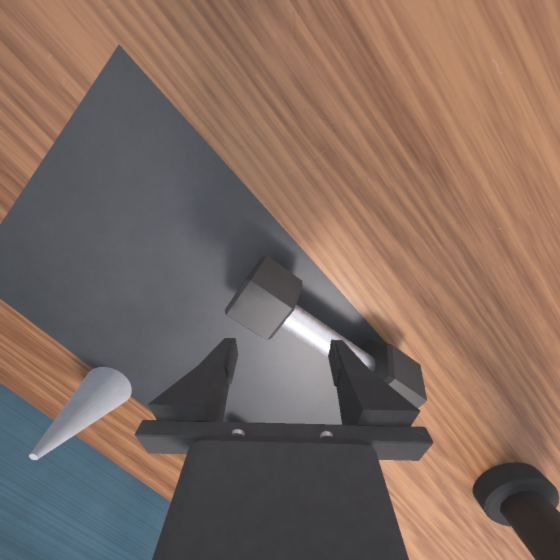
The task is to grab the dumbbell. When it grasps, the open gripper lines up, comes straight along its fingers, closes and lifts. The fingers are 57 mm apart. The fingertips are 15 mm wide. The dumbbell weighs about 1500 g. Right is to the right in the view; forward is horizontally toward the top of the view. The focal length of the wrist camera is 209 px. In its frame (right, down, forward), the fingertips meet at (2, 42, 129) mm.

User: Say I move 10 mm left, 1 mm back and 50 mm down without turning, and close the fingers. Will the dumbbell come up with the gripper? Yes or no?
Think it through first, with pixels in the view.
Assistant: Open fingertips: (238, 312) and (305, 313)
Their height above the table: 41 mm
Way in: a finger hits the dumbbell at (233, 318).
Answer: No
